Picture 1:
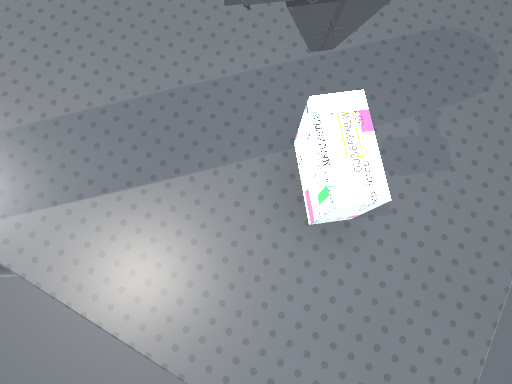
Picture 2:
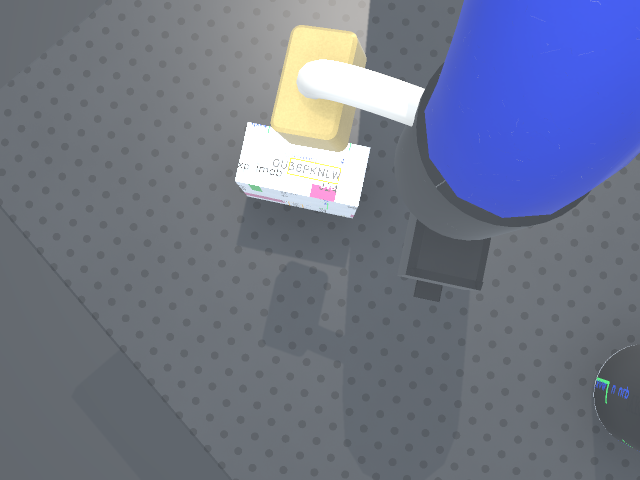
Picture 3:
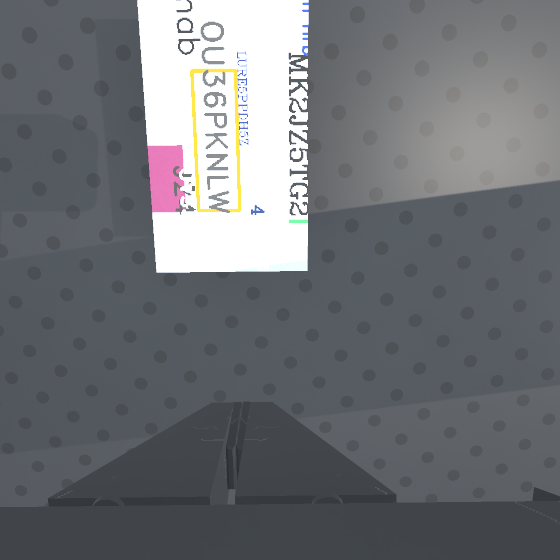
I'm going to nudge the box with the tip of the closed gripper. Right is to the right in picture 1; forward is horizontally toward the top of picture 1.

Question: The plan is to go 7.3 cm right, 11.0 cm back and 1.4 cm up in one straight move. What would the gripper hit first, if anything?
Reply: The box
